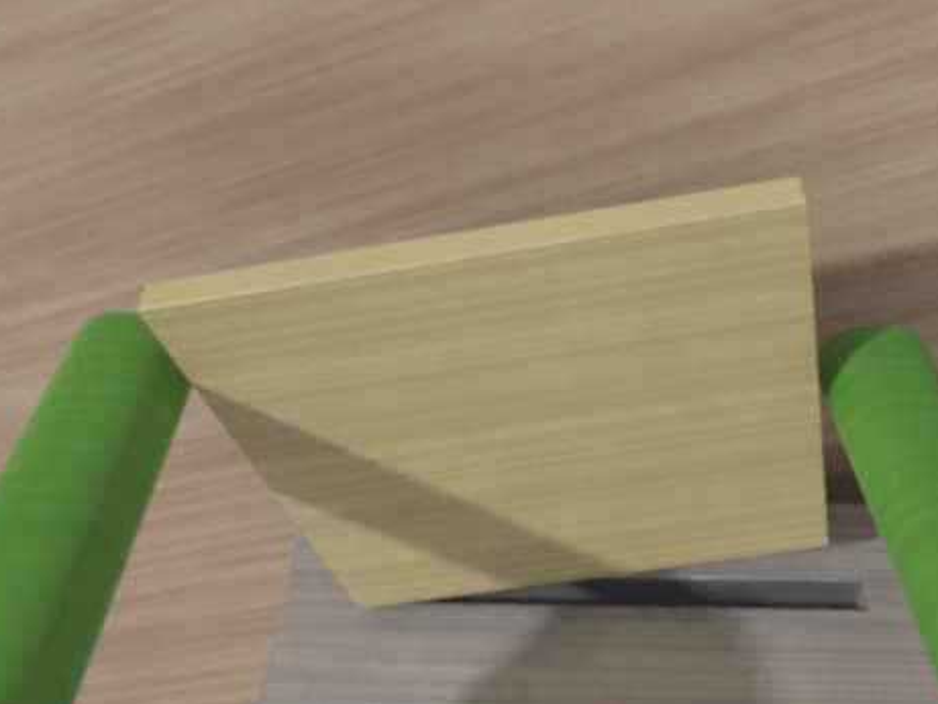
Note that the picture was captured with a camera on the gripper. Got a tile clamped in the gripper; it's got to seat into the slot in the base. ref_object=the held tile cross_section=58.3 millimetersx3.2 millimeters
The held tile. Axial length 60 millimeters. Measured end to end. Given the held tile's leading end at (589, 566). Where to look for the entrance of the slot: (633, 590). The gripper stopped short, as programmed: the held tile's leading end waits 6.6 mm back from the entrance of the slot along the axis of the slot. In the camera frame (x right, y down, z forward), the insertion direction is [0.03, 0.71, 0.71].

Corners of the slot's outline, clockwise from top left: (407, 572), (863, 580), (867, 609), (402, 600)
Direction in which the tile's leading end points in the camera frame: [0.18, 0.70, 0.69]
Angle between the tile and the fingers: 76°
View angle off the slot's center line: 25°
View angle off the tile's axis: 28°
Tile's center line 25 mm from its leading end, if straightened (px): (582, 458)
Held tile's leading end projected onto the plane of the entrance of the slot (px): (590, 590)

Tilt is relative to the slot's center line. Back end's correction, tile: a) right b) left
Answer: a

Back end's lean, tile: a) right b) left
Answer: b

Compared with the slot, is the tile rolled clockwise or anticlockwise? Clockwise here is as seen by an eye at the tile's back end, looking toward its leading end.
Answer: Anticlockwise

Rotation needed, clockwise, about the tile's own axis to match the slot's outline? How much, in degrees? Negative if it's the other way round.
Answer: 5

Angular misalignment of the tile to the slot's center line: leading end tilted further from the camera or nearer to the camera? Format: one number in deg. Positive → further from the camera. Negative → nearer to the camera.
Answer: 0
